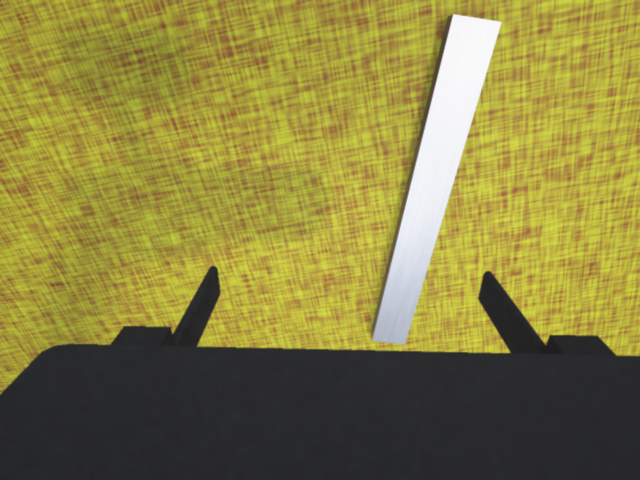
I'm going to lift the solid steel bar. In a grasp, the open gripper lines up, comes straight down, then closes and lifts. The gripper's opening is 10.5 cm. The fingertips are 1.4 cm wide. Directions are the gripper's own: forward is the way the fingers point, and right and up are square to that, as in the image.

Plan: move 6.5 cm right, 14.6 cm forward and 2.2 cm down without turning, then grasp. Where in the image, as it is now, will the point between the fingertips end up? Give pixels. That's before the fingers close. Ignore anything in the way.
[424, 206]

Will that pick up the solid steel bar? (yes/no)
yes
